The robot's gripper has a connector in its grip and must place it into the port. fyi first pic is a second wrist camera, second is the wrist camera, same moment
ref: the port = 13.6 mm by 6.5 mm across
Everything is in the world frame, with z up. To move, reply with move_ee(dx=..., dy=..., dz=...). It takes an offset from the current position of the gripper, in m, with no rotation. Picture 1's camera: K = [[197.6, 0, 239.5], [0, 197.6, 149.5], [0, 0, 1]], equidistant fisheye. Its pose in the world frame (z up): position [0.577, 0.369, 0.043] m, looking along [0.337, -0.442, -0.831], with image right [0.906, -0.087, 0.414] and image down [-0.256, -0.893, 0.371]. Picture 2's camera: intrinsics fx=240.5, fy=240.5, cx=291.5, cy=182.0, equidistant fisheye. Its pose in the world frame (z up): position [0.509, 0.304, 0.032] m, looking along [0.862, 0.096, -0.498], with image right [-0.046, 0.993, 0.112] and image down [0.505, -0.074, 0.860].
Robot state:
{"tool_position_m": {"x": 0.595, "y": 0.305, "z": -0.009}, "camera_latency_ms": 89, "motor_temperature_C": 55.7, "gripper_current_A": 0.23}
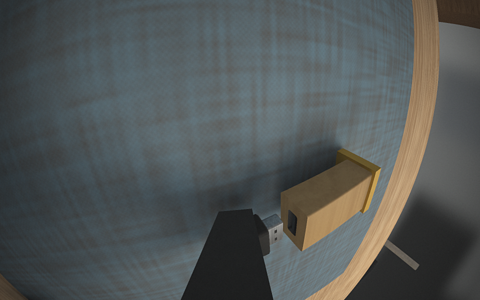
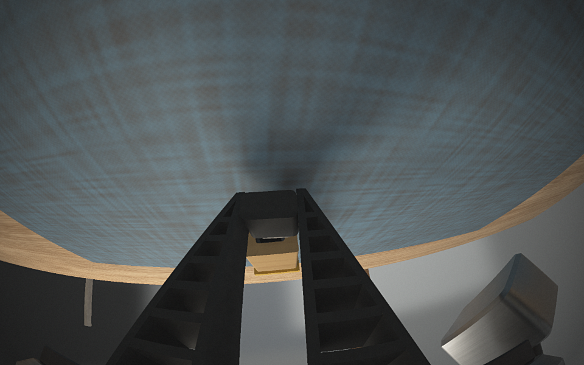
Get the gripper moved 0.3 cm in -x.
move_ee(dx=-0.003, dy=0.000, dz=0.000)
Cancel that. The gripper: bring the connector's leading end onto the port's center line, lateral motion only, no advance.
move_ee(dx=0.000, dy=-0.003, dz=-0.001)
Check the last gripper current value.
0.23 A
